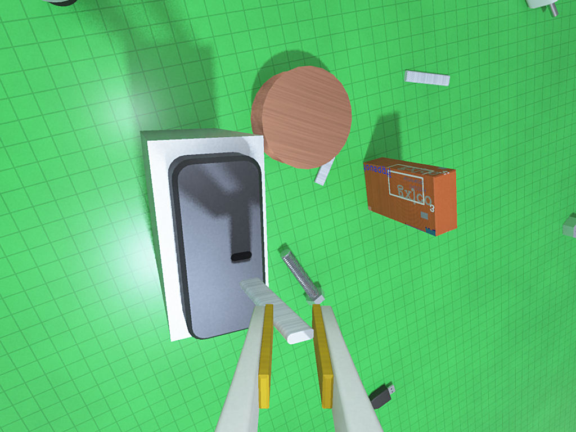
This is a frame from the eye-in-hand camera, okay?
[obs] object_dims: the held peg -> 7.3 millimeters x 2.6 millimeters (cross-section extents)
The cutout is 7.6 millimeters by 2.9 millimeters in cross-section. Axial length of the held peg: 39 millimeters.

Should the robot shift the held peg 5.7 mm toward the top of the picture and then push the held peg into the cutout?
Not yet. Tilt the held peg's back end 5 degrees toward the bottom of the picture, pivoting on its tip. Then make that move, and slide it straight in.

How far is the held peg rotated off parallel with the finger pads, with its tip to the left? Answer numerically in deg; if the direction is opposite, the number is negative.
23

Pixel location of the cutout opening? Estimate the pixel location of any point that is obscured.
(241, 256)

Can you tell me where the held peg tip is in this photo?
(249, 282)

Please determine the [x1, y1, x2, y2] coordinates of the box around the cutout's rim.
[231, 251, 251, 261]

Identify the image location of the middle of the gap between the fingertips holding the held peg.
(292, 316)

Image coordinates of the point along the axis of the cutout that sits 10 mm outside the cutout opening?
(250, 267)

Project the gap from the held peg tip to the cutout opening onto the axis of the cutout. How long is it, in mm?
9.6 mm

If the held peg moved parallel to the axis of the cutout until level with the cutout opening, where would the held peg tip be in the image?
(241, 271)

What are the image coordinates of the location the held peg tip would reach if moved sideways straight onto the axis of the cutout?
(249, 266)

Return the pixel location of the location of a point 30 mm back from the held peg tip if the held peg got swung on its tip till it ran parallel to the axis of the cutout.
(284, 330)
